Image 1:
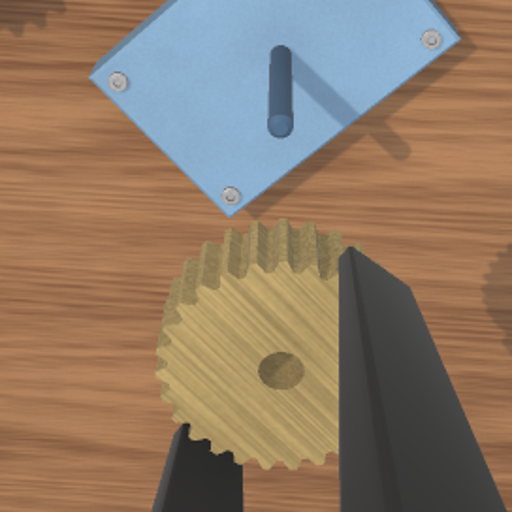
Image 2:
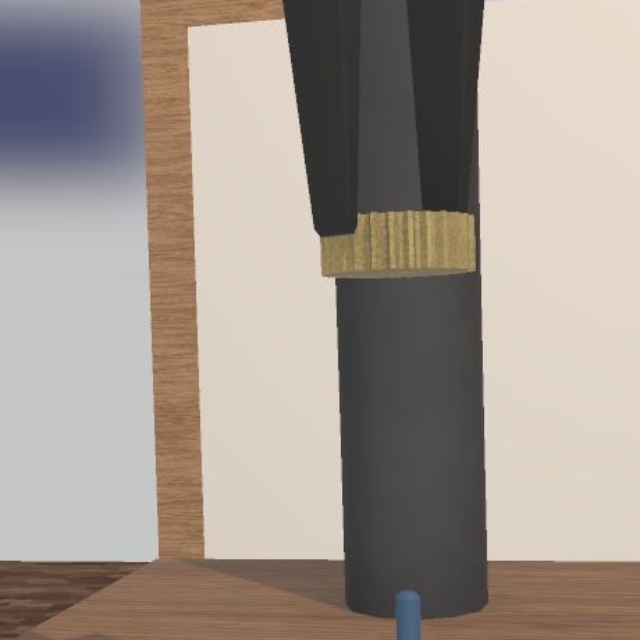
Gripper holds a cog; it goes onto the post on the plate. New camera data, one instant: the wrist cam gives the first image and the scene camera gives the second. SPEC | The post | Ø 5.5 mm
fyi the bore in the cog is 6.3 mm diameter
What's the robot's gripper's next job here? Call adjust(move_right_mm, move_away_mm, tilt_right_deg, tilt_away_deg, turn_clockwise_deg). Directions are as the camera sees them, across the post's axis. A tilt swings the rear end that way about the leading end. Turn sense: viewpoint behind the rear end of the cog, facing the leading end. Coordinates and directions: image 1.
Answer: adjust(-0.2, 0.2, 0, 0, 0)
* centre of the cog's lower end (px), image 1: x=281, y=321
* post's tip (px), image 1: x=280, y=128
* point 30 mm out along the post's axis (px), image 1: x=280, y=193
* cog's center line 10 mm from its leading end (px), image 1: x=281, y=363
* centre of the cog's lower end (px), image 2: x=398, y=273
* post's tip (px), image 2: x=407, y=591
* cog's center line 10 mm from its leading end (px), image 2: x=396, y=228
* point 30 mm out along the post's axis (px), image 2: x=404, y=458
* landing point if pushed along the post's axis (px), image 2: x=406, y=592
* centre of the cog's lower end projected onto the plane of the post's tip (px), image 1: x=281, y=128
